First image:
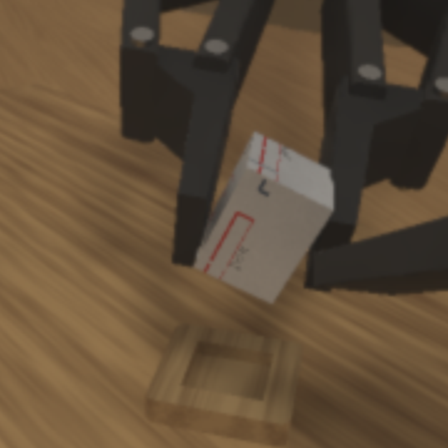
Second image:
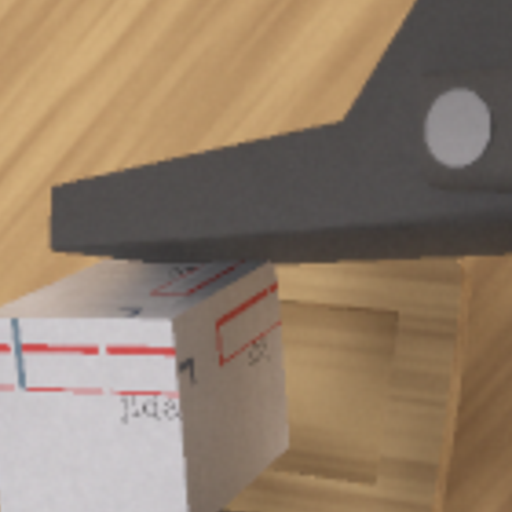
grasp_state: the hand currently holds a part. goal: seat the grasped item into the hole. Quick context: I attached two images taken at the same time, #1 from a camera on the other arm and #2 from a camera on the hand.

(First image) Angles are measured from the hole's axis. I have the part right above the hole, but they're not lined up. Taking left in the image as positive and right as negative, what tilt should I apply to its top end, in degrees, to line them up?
21.5°
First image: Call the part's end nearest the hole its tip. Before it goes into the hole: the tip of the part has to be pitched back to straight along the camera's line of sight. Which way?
Toward the lens
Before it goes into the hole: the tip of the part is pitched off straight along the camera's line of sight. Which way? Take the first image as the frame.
Away from the lens
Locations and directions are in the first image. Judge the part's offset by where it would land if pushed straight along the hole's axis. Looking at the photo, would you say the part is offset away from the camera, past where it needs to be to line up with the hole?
No
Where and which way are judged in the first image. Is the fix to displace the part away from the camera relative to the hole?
Yes
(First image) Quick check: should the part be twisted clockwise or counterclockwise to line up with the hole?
clockwise
